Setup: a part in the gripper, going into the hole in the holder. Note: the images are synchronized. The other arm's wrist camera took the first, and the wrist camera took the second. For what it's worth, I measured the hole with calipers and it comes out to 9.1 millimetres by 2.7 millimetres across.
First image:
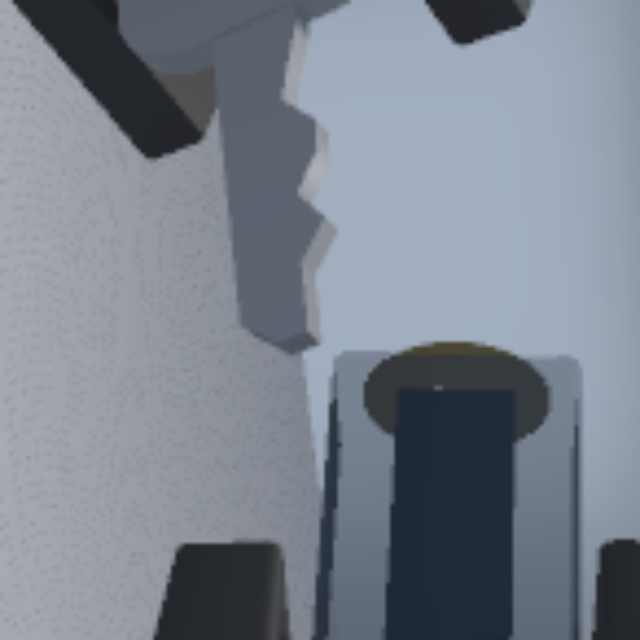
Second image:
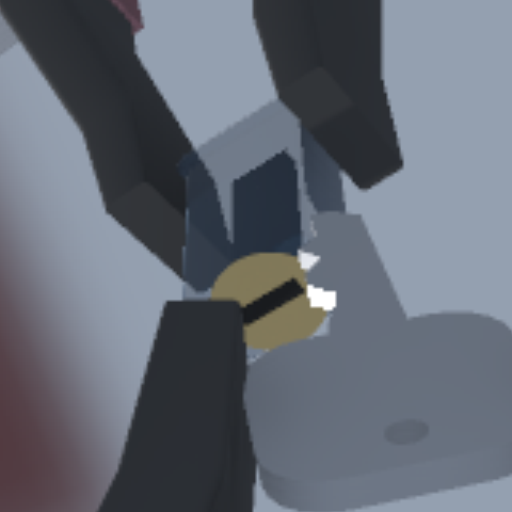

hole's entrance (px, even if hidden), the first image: [456, 399]
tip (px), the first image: [299, 343]
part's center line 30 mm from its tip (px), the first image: [264, 47]
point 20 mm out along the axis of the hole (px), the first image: [463, 208]
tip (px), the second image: [322, 221]
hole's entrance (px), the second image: [269, 302]
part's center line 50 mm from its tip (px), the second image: [401, 430]
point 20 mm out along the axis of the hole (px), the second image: [274, 404]
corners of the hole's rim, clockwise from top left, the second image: [233, 312], [294, 276], [306, 291], [245, 326]
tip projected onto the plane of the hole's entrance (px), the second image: [321, 219]
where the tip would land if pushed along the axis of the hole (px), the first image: [299, 348]
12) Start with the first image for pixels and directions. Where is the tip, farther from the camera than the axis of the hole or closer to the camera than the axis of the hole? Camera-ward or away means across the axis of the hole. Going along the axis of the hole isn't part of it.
closer
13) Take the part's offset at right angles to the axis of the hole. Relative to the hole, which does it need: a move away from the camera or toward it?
away
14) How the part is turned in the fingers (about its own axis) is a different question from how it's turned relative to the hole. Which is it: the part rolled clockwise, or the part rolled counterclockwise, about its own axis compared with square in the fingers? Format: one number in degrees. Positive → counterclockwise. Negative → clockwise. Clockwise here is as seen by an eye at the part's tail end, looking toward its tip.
+7
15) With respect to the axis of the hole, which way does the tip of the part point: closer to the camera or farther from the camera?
farther
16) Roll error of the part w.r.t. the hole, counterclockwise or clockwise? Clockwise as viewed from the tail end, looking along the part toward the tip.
clockwise
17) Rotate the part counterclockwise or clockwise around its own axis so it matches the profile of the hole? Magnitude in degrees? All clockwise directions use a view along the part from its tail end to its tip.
counterclockwise, 26 degrees
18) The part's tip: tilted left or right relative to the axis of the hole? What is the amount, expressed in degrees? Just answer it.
right, 10 degrees
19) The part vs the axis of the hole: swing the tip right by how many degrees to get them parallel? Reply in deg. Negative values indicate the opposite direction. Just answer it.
-10
